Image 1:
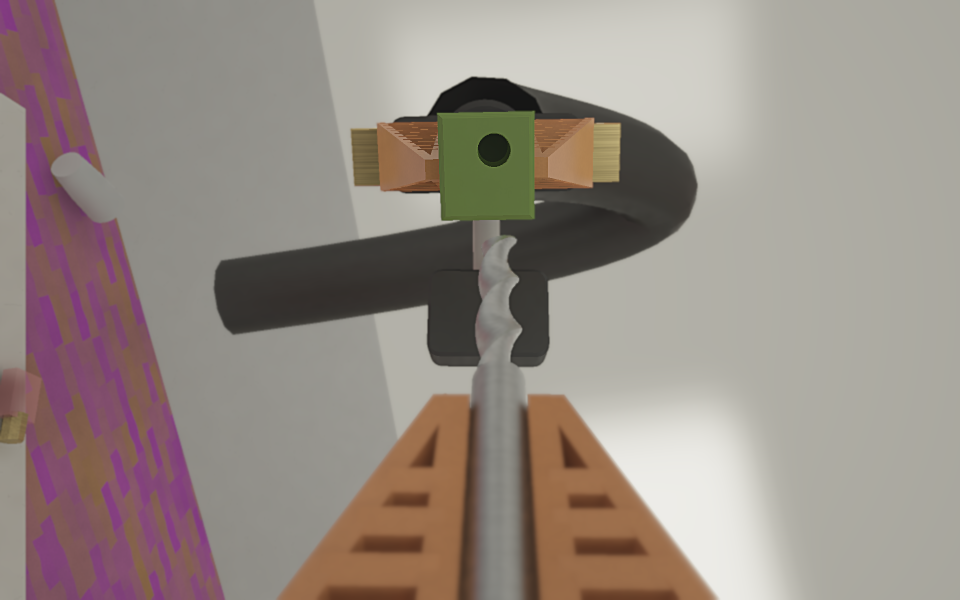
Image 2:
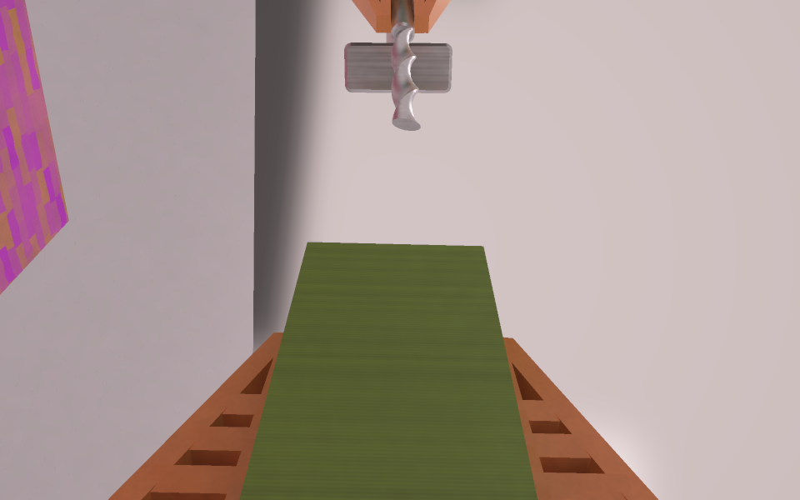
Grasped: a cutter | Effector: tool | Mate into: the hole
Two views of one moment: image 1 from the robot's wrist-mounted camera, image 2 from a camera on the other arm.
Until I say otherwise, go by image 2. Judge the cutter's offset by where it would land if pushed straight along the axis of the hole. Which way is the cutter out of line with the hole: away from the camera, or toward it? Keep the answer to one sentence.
It is out of line toward the camera.
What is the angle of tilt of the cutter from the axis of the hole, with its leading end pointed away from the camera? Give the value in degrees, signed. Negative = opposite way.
12
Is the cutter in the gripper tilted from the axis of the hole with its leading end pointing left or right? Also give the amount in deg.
1° right
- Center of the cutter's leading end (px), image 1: (498, 243)
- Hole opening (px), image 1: (493, 150)
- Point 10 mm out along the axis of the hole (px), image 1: (494, 152)
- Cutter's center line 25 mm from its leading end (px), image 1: (498, 296)
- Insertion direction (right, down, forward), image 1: [0.00, -0.25, 0.97]
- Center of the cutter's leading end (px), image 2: (406, 124)
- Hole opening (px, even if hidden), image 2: (405, 335)
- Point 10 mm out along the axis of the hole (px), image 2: (405, 301)
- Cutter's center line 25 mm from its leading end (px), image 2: (404, 76)
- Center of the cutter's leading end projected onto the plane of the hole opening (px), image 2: (407, 260)
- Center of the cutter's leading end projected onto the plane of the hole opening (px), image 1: (494, 206)
